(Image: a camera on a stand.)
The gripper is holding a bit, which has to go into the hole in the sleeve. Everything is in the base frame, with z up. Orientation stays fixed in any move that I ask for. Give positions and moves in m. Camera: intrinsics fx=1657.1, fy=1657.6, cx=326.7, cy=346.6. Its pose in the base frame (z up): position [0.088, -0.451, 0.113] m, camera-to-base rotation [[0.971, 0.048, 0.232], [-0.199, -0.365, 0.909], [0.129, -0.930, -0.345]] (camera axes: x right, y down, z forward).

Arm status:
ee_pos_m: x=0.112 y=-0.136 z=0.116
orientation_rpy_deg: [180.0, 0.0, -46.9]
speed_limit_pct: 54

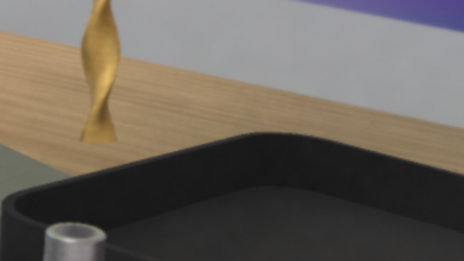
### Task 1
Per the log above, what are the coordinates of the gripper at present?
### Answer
x=0.112 y=-0.136 z=0.116

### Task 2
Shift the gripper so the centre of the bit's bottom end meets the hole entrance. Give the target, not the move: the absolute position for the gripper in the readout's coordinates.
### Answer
x=0.109 y=-0.135 z=0.097
